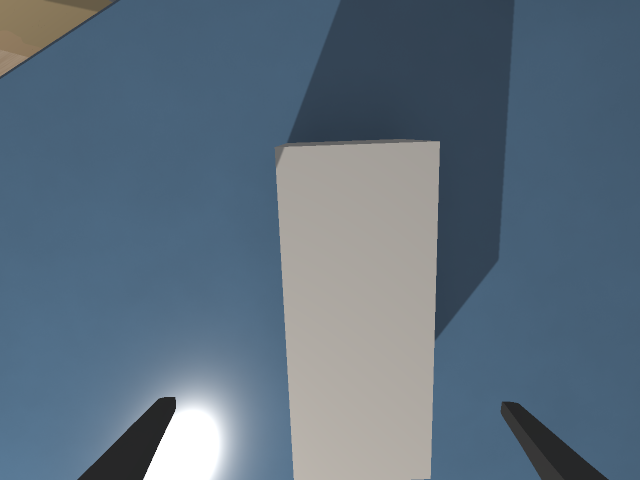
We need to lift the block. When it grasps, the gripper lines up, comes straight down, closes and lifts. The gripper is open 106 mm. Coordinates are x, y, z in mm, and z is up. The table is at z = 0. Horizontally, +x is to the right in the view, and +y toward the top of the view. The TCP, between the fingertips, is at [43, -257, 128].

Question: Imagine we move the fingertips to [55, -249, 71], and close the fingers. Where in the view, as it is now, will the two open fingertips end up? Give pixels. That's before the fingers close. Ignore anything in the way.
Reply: [241, 311] and [478, 315]

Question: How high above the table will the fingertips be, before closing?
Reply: 71 mm

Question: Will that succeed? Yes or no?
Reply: Yes

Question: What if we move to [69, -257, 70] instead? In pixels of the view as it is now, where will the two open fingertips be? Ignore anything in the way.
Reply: [273, 326] and [506, 330]

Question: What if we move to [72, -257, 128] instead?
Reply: [265, 401] and [588, 406]

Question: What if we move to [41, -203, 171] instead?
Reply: [80, 292] and [602, 302]

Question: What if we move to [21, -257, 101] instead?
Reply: [139, 360] and [415, 364]

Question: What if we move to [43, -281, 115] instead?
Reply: [191, 441] and [480, 444]

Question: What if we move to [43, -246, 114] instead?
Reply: [185, 351] and [488, 356]

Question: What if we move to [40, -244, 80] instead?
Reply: [200, 309] and [449, 313]

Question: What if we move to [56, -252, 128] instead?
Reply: [216, 386] and [543, 391]
